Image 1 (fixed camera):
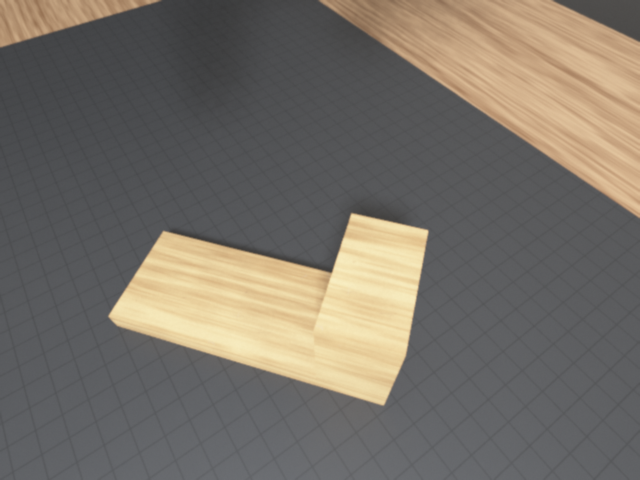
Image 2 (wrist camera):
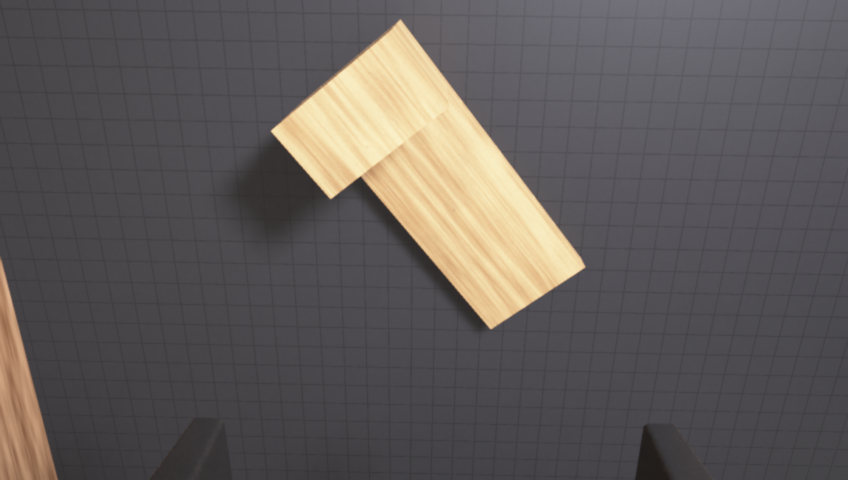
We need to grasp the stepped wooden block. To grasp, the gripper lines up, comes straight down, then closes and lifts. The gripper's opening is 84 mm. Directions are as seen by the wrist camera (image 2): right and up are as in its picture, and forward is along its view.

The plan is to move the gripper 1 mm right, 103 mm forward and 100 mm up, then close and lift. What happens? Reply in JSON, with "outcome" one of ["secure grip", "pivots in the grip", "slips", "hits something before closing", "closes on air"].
{"outcome": "hits something before closing"}

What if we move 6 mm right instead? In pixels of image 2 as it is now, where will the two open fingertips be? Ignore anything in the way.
[257, 464] and [664, 469]

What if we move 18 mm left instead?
[142, 464] and [547, 469]

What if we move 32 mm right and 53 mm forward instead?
[394, 400] and [685, 403]

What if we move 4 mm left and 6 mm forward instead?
[219, 454] and [608, 459]
